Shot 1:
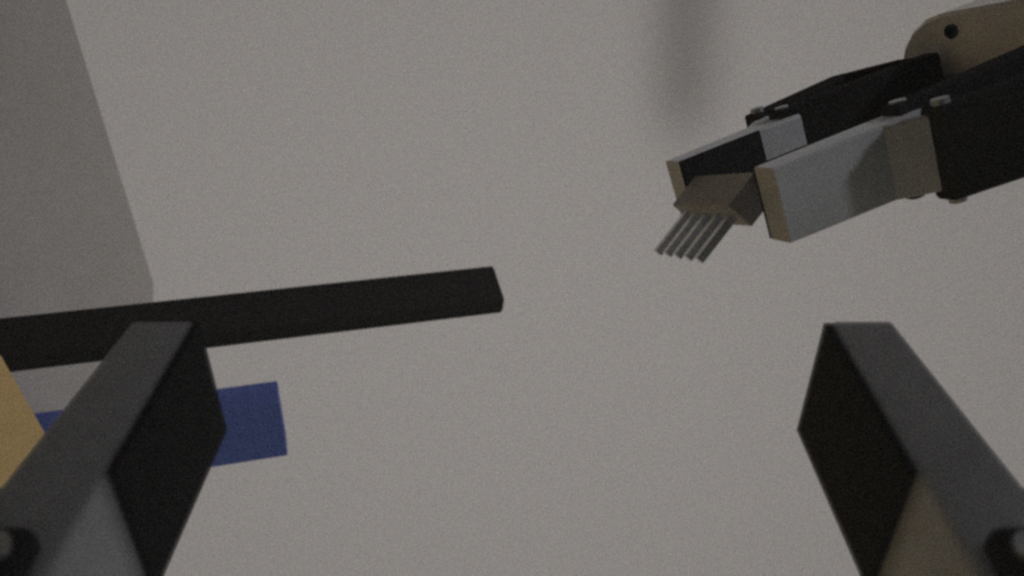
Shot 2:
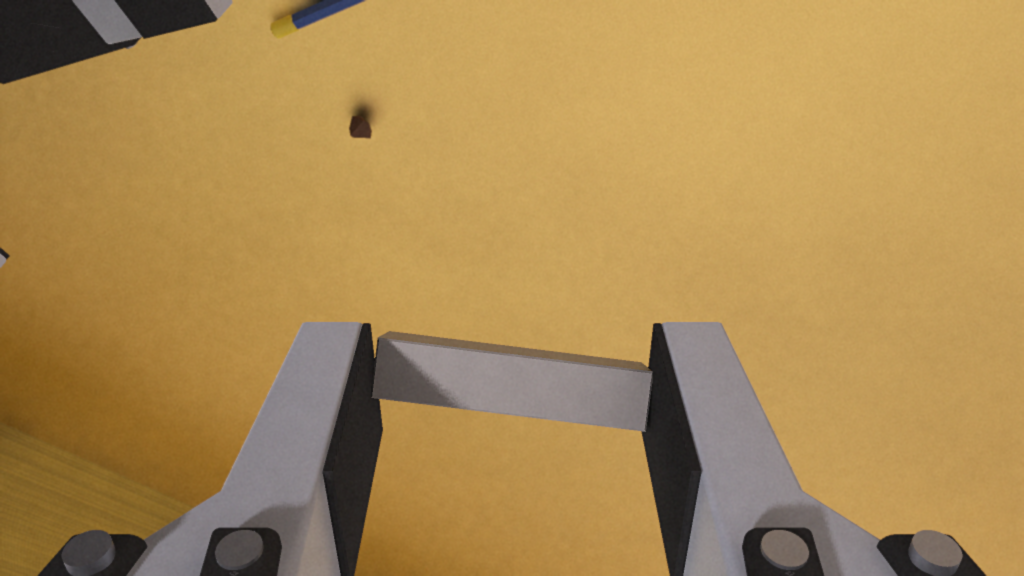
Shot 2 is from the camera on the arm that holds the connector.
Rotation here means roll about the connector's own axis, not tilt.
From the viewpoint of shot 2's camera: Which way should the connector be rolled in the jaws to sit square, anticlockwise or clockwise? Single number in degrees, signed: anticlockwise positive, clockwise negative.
7
